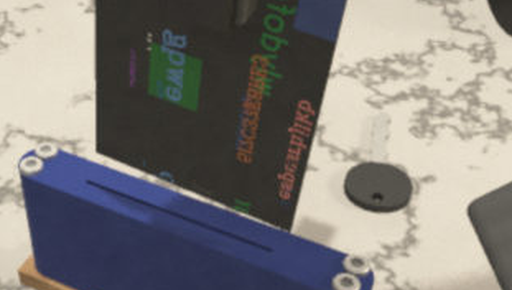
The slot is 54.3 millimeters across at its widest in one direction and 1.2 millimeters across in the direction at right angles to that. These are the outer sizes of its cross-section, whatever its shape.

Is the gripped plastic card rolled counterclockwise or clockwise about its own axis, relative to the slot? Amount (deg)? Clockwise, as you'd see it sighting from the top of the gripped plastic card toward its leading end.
1° counterclockwise
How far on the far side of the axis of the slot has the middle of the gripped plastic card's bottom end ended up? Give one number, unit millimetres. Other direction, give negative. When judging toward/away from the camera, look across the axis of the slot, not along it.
-1.8
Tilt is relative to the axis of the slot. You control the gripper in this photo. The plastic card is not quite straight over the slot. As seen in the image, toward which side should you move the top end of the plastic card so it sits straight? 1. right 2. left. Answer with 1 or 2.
2
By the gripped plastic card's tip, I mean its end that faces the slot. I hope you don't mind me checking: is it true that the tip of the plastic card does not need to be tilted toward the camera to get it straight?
No
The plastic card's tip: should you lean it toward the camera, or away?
toward
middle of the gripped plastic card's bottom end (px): (189, 190)
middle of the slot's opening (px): (174, 214)
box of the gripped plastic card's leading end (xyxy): [100, 153, 286, 231]
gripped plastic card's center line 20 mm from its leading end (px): (196, 130)
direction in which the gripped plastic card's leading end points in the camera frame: [-0.04, 0.68, 0.73]
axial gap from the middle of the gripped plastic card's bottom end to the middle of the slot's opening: 10.0 mm
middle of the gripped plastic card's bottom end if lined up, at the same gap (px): (174, 185)
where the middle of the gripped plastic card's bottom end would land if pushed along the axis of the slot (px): (189, 219)
